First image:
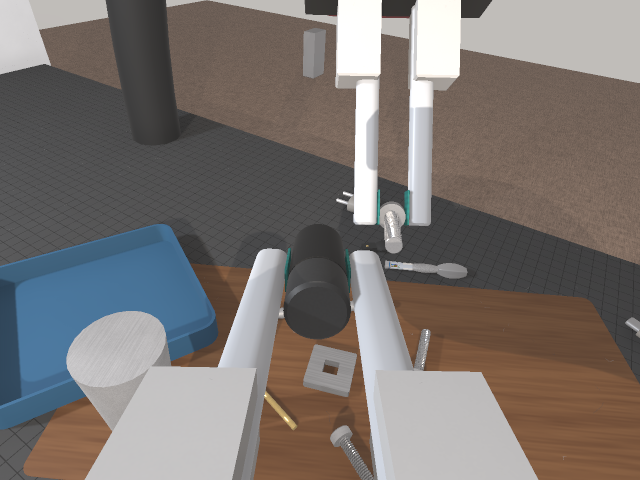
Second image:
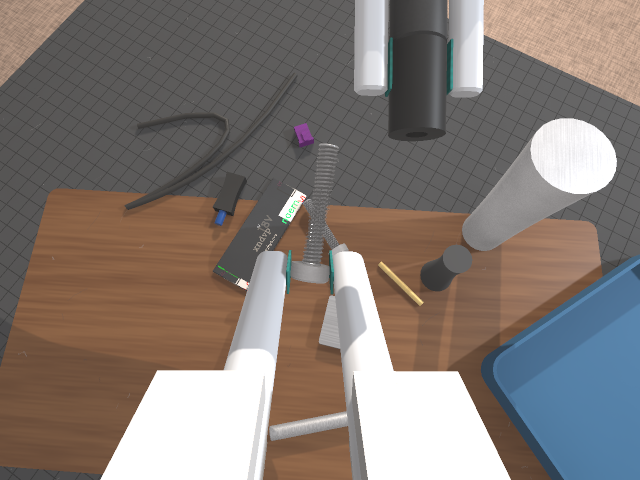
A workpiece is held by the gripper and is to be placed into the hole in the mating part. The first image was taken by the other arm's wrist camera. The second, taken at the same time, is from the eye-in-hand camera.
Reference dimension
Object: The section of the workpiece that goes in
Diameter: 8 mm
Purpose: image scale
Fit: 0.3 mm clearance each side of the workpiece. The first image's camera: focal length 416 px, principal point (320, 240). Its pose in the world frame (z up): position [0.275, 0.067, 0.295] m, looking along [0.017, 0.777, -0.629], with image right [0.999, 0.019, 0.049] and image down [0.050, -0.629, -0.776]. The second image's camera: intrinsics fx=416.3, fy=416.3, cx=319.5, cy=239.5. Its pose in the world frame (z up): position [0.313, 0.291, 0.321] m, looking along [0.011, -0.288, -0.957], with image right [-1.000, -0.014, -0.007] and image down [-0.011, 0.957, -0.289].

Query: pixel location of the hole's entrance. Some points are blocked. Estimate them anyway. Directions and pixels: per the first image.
(318, 247)
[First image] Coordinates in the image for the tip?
(393, 245)
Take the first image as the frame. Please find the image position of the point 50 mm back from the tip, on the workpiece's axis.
(391, 215)
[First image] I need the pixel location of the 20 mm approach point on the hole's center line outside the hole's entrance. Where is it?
(318, 231)
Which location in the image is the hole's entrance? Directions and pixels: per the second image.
(416, 134)
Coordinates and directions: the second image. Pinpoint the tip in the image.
(329, 145)
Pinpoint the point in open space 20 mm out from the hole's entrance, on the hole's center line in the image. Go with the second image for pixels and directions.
(415, 186)
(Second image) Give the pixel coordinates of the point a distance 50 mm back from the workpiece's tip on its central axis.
(309, 273)
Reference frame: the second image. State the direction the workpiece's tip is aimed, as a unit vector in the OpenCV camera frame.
[0.15, -0.99, -0.05]
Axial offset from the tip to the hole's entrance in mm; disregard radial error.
4.7 mm
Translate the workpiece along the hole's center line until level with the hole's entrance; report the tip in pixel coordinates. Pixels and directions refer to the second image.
(329, 133)
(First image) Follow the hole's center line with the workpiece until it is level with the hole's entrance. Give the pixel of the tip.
(395, 249)
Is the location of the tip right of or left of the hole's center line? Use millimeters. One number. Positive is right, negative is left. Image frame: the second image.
-33.4
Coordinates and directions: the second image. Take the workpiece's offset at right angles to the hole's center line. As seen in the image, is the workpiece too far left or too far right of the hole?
Too far left
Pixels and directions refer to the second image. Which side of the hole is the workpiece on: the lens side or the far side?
the lens side
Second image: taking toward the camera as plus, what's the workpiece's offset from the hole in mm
+4.4 mm
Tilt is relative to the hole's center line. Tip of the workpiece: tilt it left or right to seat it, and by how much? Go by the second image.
Left by 8.2°
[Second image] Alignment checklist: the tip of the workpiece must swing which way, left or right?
left
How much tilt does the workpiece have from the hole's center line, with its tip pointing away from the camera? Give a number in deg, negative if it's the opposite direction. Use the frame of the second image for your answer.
-1.6
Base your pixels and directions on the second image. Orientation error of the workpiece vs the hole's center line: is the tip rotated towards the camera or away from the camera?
Towards
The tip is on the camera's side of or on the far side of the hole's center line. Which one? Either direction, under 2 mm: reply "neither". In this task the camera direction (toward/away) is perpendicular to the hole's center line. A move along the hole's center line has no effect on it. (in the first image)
Far side
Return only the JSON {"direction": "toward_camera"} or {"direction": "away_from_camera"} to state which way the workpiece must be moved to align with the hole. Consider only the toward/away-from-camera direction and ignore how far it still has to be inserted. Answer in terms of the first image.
{"direction": "toward_camera"}
